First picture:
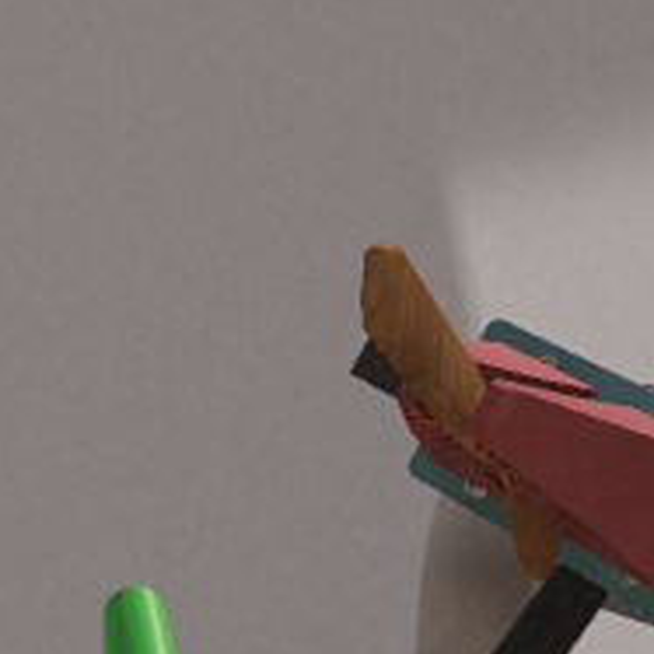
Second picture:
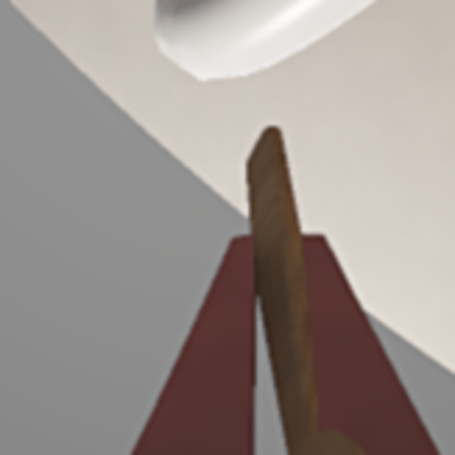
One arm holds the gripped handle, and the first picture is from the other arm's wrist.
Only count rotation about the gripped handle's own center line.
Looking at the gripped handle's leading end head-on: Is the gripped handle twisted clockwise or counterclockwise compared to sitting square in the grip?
counterclockwise
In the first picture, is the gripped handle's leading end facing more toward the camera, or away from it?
toward
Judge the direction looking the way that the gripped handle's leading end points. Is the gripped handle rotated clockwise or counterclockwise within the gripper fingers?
clockwise
